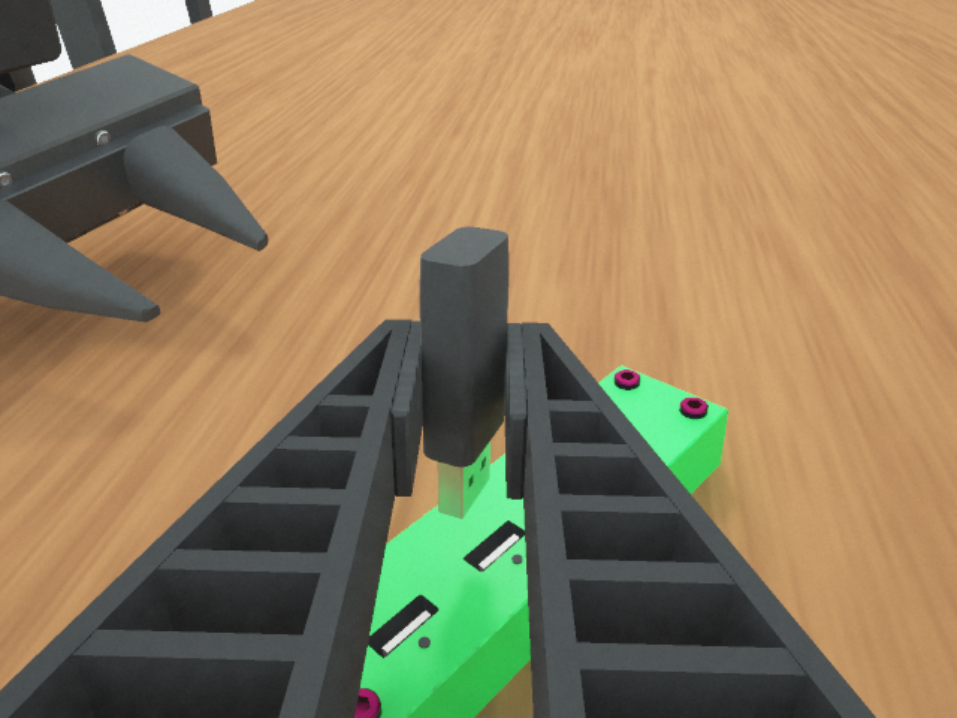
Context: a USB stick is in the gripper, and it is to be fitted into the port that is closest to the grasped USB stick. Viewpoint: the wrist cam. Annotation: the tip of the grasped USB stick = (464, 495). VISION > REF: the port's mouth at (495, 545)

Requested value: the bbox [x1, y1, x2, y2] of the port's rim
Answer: [461, 519, 528, 573]
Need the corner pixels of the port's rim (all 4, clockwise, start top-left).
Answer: (461, 558), (508, 519), (528, 532), (481, 573)
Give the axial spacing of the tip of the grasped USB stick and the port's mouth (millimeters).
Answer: 13.8
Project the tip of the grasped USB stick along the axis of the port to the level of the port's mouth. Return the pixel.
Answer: (470, 551)
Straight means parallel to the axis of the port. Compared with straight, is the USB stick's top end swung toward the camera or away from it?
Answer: The top end is swung away from the camera.
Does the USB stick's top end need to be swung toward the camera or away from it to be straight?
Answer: The top end needs to be swung toward the camera.
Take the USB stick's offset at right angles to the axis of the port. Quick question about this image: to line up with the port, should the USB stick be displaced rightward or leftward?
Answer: It should be displaced rightward.
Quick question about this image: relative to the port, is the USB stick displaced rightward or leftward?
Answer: It's displaced leftward.
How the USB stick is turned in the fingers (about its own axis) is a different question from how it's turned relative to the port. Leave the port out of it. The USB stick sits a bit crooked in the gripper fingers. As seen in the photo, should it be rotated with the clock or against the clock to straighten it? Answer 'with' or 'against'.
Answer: against
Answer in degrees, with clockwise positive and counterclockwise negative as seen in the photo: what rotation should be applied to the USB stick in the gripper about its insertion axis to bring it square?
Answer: -22°
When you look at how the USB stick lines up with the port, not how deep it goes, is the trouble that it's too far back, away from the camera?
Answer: No
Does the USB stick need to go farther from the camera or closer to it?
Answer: Farther from the camera, by 0.8 mm.
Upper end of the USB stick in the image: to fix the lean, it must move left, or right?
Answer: left
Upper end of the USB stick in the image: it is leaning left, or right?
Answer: right
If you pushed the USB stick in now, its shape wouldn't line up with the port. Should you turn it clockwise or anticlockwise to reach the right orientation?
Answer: Turn it clockwise.
